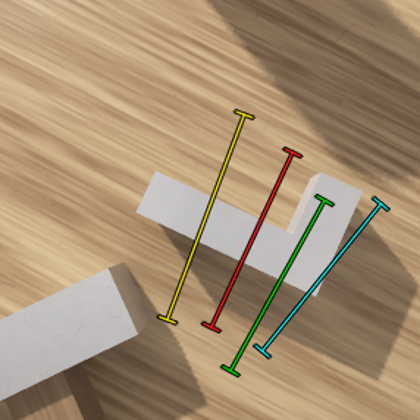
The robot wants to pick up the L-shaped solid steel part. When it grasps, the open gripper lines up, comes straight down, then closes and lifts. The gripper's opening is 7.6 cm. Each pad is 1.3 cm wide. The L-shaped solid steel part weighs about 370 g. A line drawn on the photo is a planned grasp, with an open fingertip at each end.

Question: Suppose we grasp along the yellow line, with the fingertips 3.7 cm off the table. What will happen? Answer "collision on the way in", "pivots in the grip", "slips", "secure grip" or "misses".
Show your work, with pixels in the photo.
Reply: Open fingertips: (167, 319) and (244, 114)
Way in: clear.
Between the pads: nothing. They close 0.7 cm short of it.
Answer: misses
